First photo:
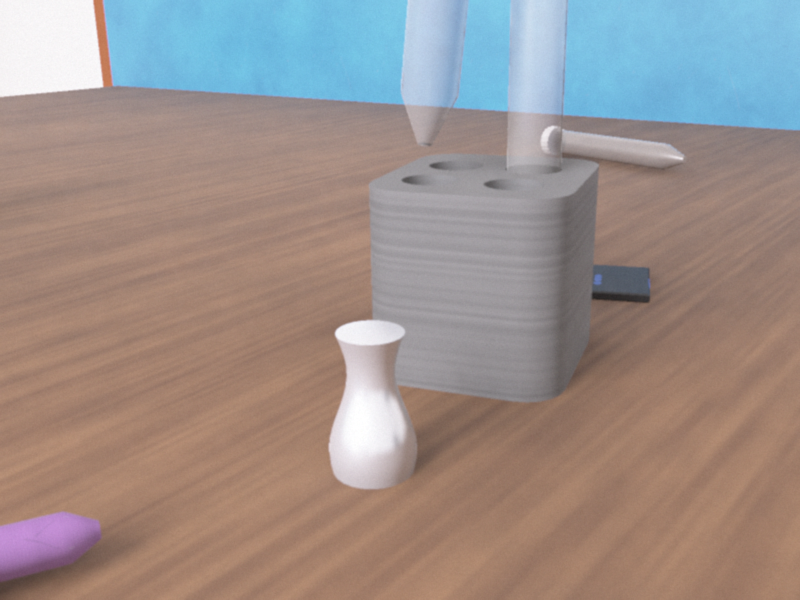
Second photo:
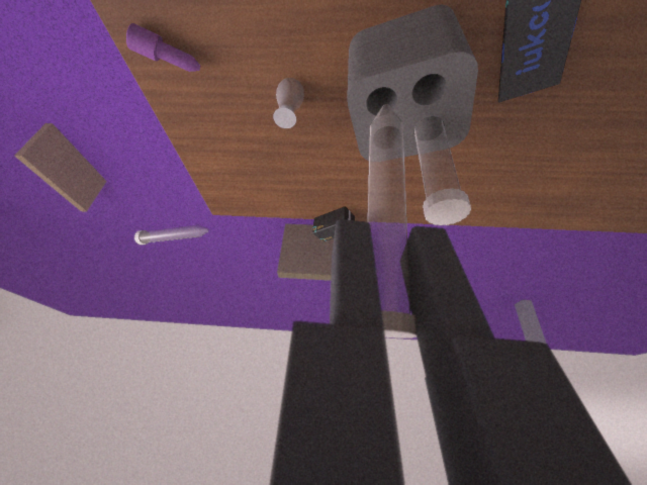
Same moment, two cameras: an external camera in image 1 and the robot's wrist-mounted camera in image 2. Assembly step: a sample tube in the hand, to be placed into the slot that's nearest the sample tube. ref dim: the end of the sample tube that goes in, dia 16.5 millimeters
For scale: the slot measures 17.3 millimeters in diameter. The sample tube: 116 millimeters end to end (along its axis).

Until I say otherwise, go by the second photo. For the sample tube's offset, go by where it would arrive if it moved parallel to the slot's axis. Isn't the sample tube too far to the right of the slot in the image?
Yes

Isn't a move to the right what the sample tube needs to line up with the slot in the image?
No

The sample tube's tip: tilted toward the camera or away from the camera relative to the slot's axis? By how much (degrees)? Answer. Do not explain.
7° toward

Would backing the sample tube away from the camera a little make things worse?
No

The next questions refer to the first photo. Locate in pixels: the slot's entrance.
(430,179)

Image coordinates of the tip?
(424,144)

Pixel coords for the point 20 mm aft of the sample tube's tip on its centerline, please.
(431,75)

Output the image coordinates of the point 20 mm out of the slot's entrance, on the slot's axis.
(430,110)

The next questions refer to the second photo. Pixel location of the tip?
(386,107)

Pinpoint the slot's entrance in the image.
(381,102)

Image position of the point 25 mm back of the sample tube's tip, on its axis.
(386,143)

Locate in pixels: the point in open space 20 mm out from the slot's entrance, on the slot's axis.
(383,124)

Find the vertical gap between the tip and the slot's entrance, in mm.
9.8

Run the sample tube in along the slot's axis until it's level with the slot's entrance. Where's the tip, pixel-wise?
(385,96)

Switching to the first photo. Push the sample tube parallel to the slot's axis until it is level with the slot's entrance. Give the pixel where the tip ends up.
(424,177)

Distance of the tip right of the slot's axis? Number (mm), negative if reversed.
-1.7

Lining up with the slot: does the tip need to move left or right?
right
